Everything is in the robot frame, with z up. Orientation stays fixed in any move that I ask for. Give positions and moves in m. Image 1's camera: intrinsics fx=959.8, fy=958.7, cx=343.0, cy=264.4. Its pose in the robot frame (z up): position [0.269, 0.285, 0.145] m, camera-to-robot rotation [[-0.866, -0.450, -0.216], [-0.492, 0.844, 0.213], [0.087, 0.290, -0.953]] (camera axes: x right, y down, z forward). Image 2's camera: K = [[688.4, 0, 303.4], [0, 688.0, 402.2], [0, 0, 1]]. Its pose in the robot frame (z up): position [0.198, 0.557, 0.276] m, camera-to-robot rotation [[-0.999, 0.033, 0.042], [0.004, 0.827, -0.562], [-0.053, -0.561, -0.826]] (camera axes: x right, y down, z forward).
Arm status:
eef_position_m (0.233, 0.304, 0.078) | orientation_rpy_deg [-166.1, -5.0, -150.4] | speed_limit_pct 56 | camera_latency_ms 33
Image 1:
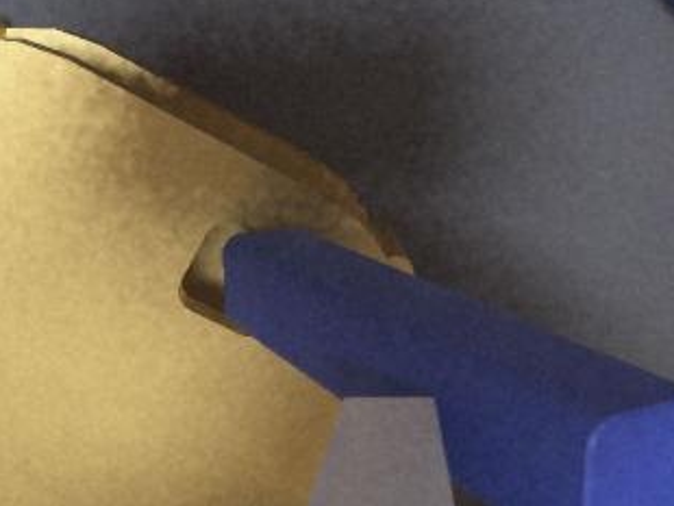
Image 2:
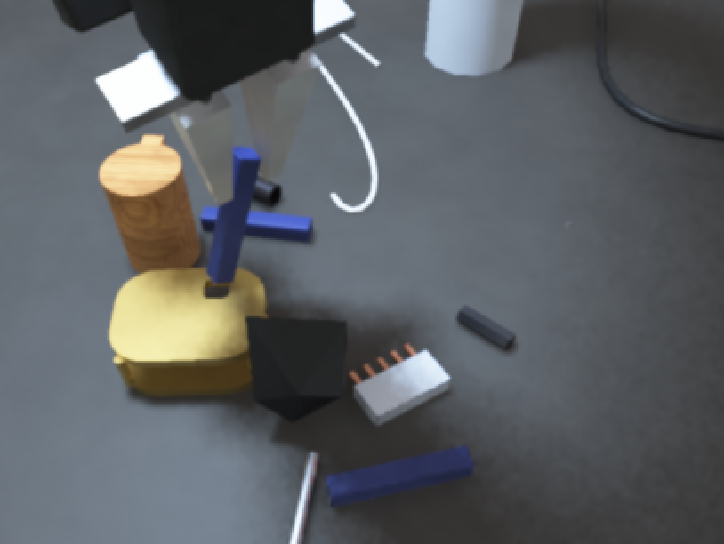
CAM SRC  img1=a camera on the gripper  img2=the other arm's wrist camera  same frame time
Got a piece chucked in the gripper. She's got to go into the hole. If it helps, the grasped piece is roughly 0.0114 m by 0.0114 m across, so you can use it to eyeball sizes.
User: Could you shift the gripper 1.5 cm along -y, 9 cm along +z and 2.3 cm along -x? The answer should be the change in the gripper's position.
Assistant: (-0.023, -0.015, 0.090)
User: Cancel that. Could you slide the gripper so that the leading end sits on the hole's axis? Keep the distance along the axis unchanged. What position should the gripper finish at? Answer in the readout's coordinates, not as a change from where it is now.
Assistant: (0.235, 0.308, 0.078)
